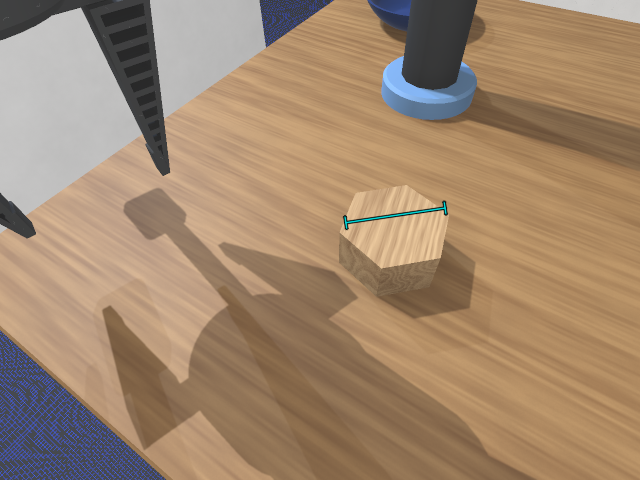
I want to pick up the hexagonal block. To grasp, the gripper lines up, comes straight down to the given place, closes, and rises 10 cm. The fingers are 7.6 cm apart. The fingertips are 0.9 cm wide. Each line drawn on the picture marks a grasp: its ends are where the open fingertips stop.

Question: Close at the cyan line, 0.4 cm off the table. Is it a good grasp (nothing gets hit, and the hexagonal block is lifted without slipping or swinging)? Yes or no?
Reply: No

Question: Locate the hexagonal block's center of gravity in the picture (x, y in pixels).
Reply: [391, 239]
